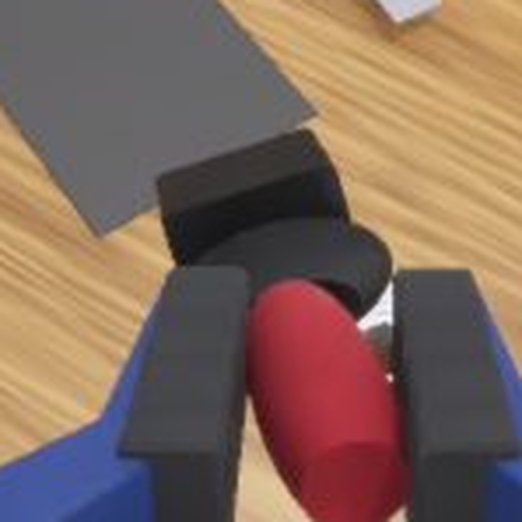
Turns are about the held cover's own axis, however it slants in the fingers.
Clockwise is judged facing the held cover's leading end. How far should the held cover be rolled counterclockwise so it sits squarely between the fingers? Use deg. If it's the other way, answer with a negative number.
16

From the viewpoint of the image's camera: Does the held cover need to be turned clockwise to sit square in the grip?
Yes

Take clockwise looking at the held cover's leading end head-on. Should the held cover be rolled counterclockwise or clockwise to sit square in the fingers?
Counterclockwise
